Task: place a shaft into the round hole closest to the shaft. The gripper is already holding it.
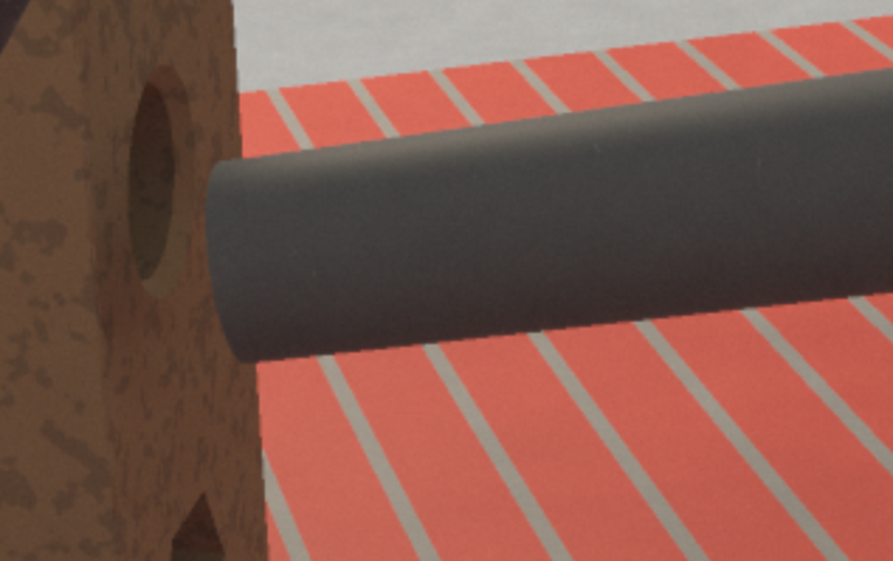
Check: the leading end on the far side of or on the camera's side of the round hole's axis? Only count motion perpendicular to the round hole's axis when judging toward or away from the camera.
Camera's side
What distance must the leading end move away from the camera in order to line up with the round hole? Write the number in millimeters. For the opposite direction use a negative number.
14.4
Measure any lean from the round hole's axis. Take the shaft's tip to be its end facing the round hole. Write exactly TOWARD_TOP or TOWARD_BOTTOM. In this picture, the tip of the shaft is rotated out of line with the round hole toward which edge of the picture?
TOWARD_BOTTOM
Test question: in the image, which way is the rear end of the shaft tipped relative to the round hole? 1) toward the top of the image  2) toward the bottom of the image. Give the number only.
1
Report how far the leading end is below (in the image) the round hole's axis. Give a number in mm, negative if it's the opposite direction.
8.7
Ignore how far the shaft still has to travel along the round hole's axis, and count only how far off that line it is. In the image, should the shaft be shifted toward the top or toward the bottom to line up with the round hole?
Toward the top
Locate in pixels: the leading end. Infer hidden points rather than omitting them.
(234,262)
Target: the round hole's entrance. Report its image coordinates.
(162,181)
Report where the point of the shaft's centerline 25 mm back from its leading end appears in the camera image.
(470,233)
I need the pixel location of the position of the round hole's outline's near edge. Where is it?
(133,179)
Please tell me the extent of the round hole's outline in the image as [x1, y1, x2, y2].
[133, 82, 190, 281]
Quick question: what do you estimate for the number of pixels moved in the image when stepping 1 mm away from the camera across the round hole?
2.5
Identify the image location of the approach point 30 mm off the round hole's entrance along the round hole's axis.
(430,187)
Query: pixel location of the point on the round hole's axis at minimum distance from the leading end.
(270,184)
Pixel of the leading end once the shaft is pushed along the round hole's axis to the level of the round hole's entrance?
(122,259)
